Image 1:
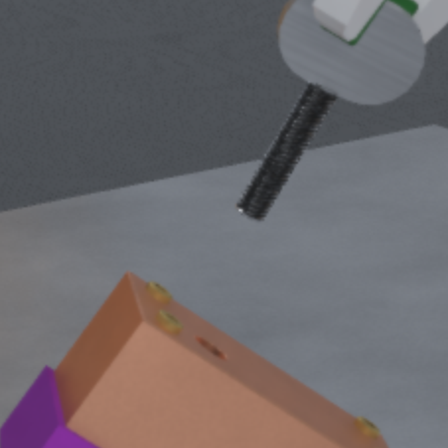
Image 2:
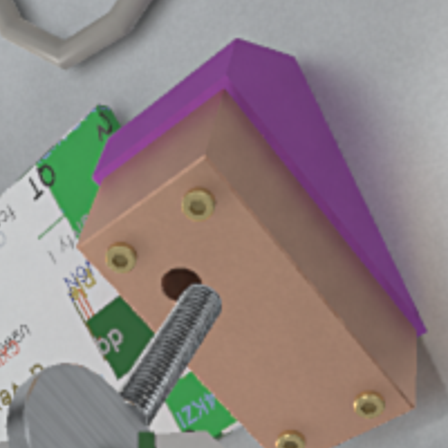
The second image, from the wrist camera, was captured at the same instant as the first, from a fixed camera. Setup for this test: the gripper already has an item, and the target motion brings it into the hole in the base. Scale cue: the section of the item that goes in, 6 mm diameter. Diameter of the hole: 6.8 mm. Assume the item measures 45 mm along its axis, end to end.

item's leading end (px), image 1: (248, 212)
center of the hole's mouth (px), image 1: (211, 347)
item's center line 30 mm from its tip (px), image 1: (333, 72)
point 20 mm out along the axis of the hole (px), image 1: (279, 255)
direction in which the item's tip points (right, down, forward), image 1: [-0.48, 0.80, 0.35]
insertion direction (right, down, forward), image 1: [-0.59, 0.80, 0.15]
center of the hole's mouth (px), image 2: (181, 286)
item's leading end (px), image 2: (203, 301)
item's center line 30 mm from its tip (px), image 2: (118, 430)
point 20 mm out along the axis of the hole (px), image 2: (162, 360)
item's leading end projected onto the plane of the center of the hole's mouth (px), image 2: (222, 223)
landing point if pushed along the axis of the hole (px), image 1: (178, 308)
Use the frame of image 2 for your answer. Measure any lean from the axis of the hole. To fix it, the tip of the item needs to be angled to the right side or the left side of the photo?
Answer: It needs to be angled to the left side.
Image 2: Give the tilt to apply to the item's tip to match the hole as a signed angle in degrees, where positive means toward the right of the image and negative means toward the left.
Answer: -13°
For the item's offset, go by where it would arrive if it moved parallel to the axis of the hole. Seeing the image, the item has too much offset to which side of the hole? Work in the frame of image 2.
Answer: The right
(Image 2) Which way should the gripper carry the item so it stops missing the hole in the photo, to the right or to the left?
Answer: It should carry it to the left.
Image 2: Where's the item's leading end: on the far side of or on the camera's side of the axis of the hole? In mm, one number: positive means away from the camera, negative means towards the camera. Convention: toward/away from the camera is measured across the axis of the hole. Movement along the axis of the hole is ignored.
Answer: -12.9
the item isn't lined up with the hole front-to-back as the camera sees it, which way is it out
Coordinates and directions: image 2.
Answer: forward, toward the camera
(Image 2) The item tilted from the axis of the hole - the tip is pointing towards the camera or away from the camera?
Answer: towards
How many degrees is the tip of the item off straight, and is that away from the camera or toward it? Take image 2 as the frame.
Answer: 3°, toward the camera
